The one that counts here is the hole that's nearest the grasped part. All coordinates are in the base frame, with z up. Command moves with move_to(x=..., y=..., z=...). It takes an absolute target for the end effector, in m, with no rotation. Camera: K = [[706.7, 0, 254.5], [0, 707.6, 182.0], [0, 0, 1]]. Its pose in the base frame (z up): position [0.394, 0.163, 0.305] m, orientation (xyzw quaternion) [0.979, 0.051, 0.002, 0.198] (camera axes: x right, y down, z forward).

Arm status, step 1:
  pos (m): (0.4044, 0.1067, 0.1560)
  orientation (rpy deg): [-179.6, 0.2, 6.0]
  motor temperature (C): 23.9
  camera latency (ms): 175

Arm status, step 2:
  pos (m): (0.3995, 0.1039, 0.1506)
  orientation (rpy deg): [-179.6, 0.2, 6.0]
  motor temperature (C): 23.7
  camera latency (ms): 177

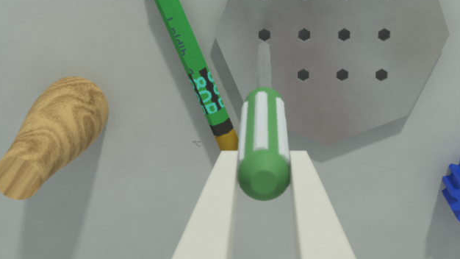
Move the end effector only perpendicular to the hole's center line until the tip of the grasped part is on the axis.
move_to(x=0.3996, y=0.1041, z=0.1506)
